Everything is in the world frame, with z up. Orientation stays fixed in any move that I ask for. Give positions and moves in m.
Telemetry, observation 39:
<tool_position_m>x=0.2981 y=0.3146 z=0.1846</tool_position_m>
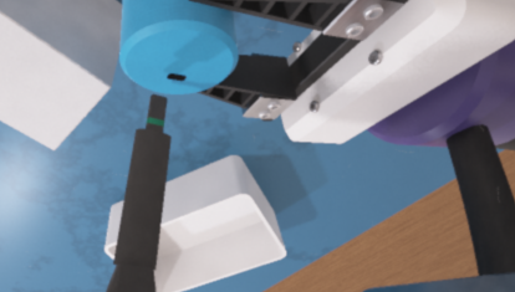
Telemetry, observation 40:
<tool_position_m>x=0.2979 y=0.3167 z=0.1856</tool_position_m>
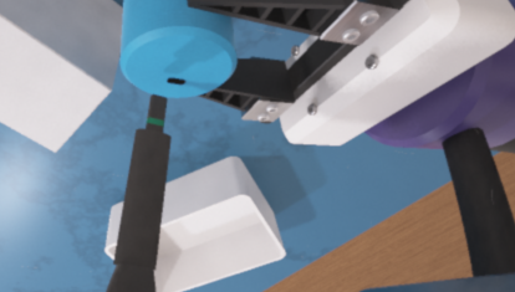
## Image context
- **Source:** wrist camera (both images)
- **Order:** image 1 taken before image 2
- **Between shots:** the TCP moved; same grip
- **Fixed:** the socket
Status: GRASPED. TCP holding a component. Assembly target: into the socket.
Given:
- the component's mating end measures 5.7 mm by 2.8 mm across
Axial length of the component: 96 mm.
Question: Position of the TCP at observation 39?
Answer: x=0.2981 y=0.3146 z=0.1846
